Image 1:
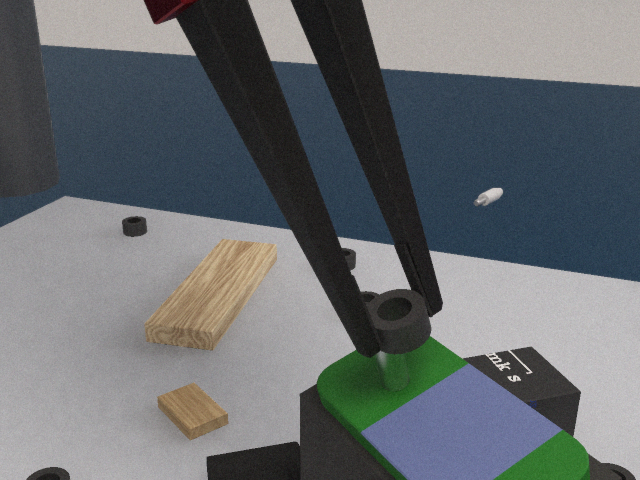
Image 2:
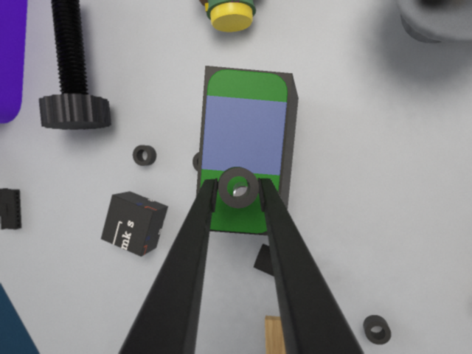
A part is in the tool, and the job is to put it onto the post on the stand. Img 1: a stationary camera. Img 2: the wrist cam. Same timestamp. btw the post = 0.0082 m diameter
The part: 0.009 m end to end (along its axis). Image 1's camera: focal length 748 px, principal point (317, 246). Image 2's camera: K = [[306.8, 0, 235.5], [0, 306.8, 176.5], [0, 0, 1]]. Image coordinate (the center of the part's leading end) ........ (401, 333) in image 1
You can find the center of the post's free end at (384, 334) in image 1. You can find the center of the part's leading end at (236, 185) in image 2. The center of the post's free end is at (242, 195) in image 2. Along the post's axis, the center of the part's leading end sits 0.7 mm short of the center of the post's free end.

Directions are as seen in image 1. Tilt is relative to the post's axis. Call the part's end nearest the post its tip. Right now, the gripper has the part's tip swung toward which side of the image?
Right

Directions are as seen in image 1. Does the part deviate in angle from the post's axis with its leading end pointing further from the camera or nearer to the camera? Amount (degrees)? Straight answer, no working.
further, 3°

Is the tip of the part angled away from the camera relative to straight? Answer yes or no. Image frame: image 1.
yes

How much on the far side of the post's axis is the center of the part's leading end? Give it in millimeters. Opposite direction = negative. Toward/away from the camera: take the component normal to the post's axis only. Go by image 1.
-2.2

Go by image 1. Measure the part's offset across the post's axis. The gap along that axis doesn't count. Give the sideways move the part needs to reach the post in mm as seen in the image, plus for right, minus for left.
-4.6 mm

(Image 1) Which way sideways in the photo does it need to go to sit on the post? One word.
left
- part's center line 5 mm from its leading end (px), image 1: (397, 319)
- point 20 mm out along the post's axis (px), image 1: (370, 275)
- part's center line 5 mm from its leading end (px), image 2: (237, 186)
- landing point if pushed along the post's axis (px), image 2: (236, 185)
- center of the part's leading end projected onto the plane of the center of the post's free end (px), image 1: (402, 335)
